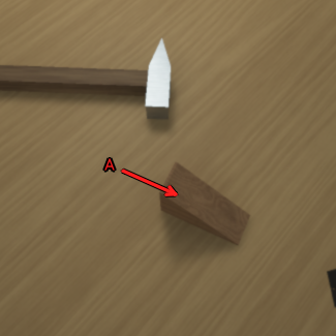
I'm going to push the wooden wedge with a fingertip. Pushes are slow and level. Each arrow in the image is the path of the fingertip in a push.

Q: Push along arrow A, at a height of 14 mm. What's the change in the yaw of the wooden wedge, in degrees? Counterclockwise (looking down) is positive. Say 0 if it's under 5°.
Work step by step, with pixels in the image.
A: The push goes from (123, 170) to (175, 194).
In the image, it goes mostly right.
The center of mass is at (195, 202).
The push's line passes through the center of mass.
Pushing right, through the center of mass, slides it with almost no turn.
Answer: 0
